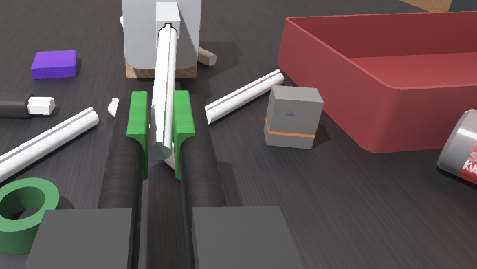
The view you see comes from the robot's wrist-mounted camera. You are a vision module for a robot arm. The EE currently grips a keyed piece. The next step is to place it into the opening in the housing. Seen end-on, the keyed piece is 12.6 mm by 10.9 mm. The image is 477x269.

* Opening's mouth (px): [167, 35]
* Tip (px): [168, 34]
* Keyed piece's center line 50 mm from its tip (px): [164, 89]
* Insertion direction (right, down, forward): [-0.01, -0.49, 0.87]
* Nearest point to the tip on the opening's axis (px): [168, 36]
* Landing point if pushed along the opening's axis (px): [168, 33]
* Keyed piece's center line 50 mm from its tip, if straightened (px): [170, 68]
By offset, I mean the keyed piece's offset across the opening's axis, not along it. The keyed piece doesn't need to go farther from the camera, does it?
Yes, it does.
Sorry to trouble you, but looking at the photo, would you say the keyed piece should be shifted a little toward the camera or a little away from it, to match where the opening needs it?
away
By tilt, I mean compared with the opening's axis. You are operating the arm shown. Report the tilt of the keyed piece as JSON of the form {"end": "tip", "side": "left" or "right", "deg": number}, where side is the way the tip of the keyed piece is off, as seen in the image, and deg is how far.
{"end": "tip", "side": "right", "deg": 5.0}
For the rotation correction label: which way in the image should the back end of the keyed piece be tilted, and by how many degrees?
Right, 5.0°
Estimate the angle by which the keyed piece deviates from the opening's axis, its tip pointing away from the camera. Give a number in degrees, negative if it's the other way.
-14.6
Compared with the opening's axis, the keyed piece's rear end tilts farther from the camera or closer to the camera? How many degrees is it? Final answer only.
Farther, 14.6°
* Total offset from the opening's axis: 1 mm
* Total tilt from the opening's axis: 15.4°
